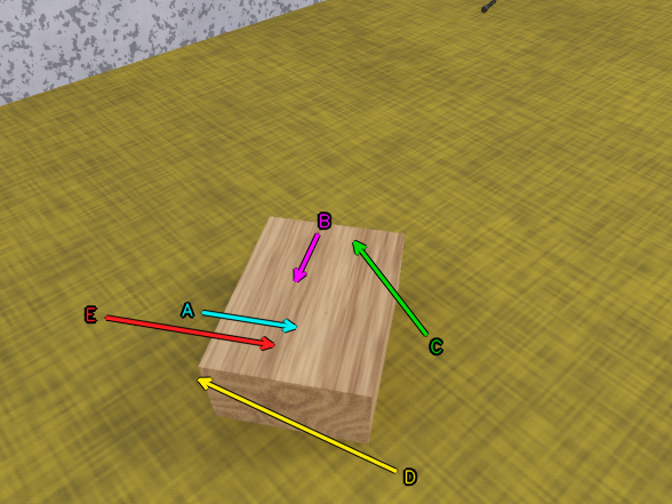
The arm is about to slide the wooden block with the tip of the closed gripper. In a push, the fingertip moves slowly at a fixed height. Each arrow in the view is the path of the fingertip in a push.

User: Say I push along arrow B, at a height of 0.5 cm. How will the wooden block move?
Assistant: It slides, and turns counterclockwise by about 15° (seen from above).
